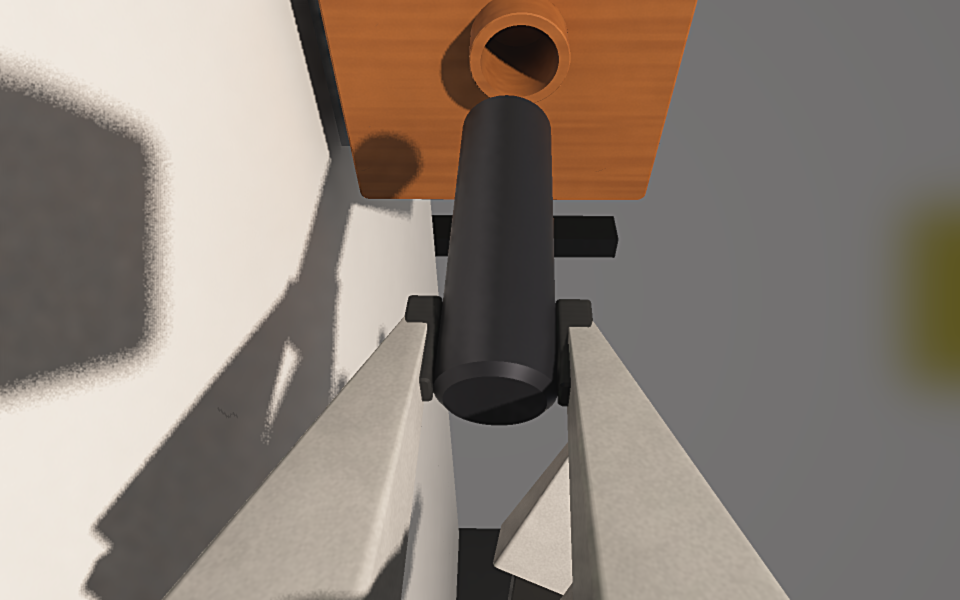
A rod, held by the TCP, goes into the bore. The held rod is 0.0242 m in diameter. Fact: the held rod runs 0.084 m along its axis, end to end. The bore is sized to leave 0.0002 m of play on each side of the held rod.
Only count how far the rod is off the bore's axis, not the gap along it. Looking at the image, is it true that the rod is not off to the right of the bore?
Yes
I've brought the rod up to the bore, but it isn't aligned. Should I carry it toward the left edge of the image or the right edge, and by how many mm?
The right edge, 4.2 mm
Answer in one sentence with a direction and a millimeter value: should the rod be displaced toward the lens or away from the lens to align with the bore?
It should be displaced 2.1 mm away from the lens.
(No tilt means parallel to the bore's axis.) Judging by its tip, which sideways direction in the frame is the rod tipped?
Right
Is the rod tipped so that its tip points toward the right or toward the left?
Its tip points toward the right.
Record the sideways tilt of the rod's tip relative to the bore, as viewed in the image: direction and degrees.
Right, 2°
